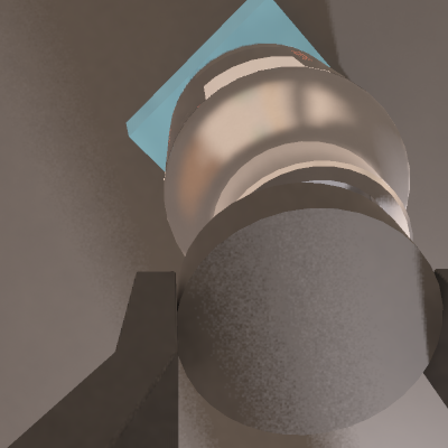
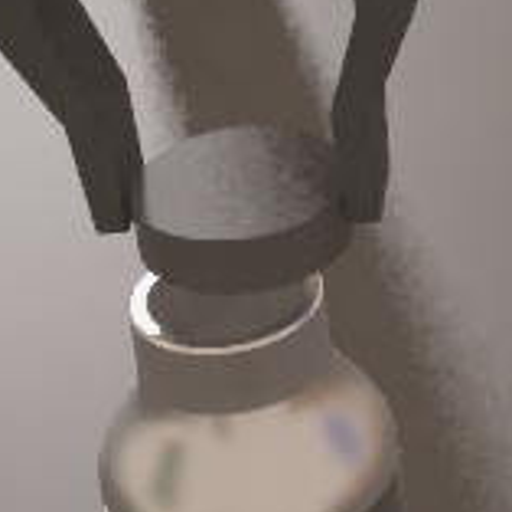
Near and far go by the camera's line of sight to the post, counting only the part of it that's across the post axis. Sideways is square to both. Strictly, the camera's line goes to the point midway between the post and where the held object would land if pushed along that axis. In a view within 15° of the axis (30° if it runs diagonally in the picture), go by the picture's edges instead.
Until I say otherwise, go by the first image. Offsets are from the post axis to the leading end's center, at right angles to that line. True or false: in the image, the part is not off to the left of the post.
False
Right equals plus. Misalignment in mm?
-6.9 mm
